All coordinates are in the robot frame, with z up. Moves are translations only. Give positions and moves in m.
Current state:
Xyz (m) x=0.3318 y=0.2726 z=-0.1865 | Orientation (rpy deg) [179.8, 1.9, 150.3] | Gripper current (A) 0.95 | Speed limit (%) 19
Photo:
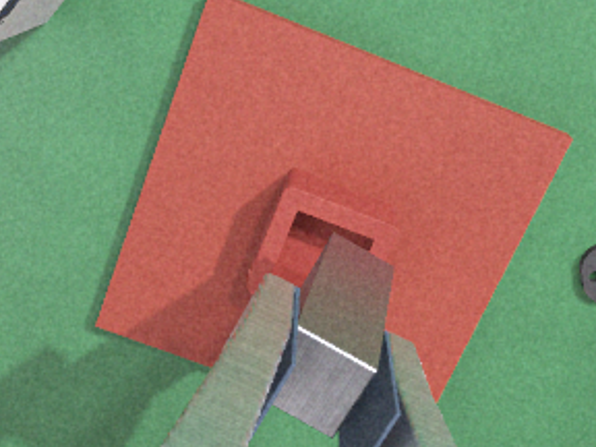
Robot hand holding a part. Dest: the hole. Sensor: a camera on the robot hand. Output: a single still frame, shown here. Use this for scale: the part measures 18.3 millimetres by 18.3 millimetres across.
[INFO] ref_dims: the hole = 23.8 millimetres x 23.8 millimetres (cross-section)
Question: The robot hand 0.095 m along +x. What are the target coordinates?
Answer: x=0.4268 y=0.2726 z=-0.1865
